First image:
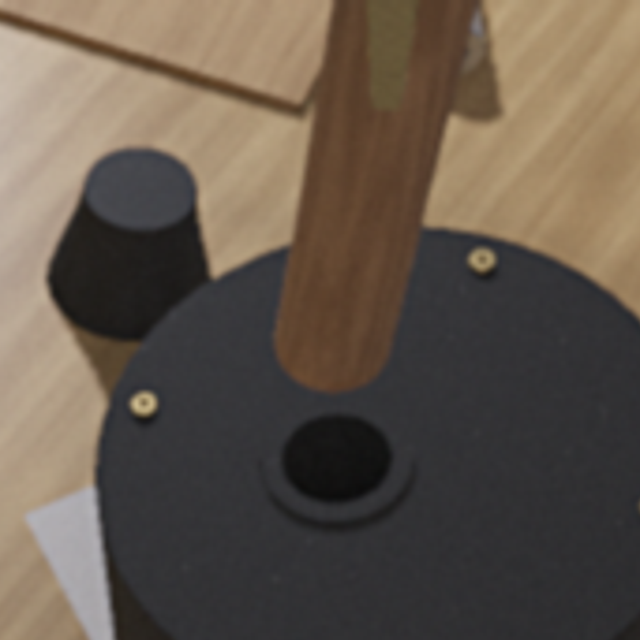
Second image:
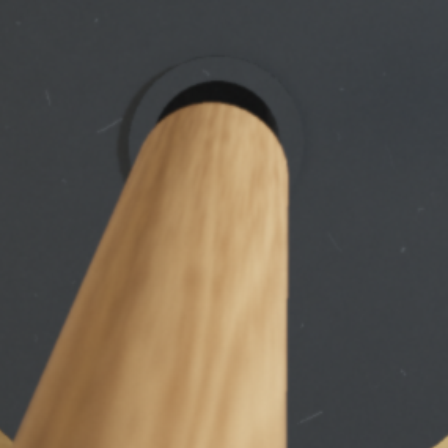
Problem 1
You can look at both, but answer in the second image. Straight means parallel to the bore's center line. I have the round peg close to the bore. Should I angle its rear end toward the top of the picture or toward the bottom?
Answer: Top
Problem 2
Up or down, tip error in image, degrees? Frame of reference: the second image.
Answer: Up 6°
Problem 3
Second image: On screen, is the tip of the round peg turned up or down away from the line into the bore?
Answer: up
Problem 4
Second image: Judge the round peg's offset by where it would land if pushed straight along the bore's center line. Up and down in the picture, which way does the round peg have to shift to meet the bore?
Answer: Down
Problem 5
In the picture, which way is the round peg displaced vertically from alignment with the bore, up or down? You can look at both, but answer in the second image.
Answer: Up
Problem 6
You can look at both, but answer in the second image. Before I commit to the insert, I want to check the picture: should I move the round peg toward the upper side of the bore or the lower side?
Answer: Move it toward the lower side in the picture.
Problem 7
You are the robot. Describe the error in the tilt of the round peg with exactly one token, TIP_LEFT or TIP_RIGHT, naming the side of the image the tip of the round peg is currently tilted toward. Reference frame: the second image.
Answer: TIP_RIGHT
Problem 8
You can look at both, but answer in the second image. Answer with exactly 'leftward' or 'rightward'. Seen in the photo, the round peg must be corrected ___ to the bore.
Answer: rightward
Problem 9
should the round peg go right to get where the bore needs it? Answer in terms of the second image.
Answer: yes
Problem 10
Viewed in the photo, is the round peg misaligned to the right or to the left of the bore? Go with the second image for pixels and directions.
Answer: Left
